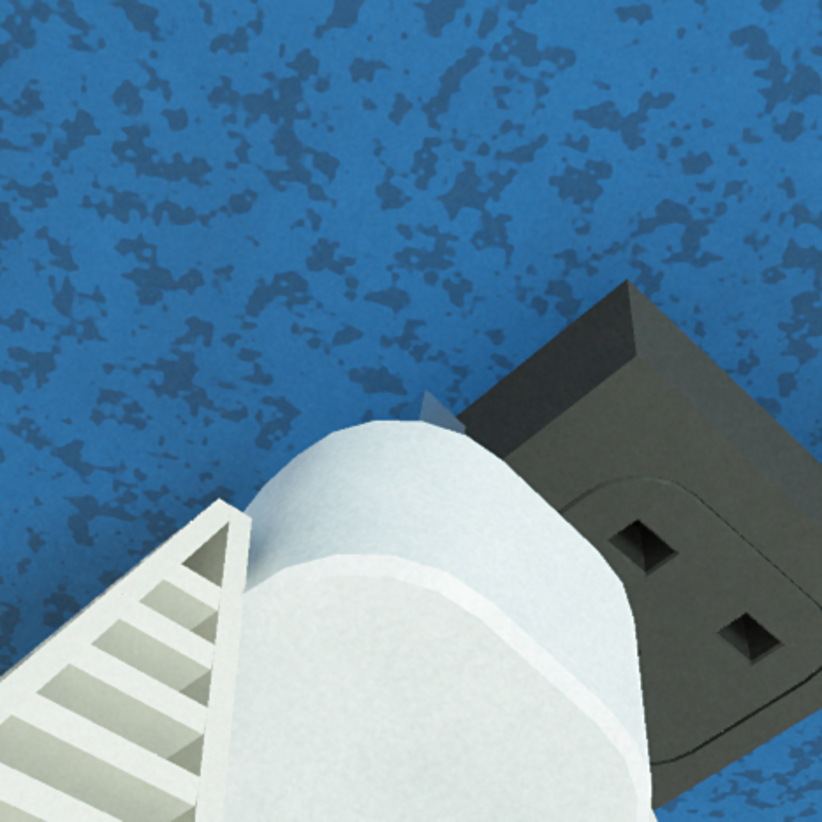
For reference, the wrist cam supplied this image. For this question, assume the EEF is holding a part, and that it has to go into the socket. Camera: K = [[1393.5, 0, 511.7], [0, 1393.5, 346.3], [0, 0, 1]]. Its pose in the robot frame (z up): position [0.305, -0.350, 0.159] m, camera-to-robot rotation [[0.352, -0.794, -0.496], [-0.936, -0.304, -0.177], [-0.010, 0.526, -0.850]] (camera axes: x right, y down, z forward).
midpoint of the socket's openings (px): (642,631)
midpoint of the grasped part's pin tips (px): (442,532)
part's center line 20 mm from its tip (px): (429,625)
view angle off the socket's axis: 43.5°
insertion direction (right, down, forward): [0.01, -0.53, 0.85]
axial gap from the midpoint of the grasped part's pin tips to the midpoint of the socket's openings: 13.8 mm
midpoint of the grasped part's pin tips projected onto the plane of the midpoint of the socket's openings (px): (448,461)
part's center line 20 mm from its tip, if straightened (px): (432,655)

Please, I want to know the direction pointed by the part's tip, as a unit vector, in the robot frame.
[-0.17, -0.08, -0.98]

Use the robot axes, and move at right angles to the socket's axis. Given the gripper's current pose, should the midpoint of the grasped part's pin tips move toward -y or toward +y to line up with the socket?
-y

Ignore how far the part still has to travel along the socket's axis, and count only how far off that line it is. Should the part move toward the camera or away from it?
away

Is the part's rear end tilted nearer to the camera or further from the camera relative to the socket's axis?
nearer

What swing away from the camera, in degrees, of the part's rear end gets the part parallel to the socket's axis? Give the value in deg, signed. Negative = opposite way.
11.0
